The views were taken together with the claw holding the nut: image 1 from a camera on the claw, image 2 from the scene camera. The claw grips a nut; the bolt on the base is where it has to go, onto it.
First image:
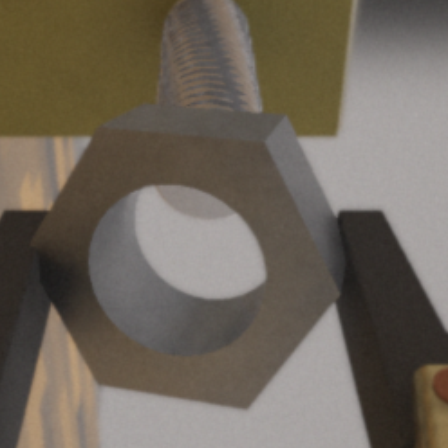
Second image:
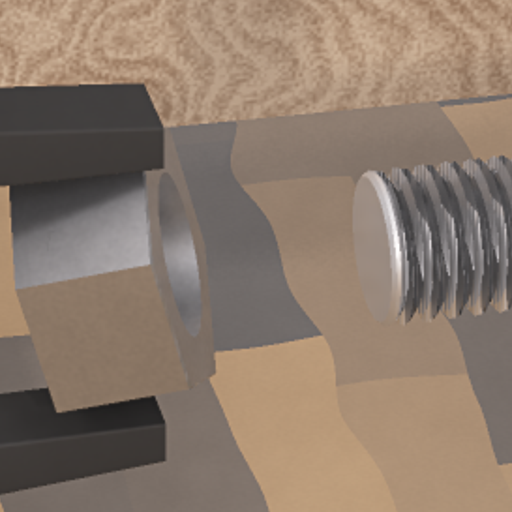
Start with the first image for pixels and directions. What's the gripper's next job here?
Tilt the nut's rear end 13.6° to the right and 17.2° away from the viewer, pivoting on its leading end. Move the nut 0.6 mm to the right and 5.6 mm away from the viewer. Then slide it straight on.
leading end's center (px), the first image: [208, 227]
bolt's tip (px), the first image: [211, 173]
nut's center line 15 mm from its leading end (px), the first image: [179, 266]
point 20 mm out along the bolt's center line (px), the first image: [213, 246]
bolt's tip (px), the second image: [371, 249]
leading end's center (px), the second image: [180, 254]
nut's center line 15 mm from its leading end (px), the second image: [63, 276]
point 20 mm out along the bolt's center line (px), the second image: [214, 268]
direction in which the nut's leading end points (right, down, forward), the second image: [0.97, -0.18, -0.18]
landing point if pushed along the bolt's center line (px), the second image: [359, 232]
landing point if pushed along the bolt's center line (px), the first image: [206, 143]
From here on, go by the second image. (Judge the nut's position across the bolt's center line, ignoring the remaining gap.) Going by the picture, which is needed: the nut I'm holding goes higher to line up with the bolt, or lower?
lower
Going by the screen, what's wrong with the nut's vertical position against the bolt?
It's high
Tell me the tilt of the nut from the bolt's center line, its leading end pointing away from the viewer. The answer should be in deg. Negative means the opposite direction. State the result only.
-21.5
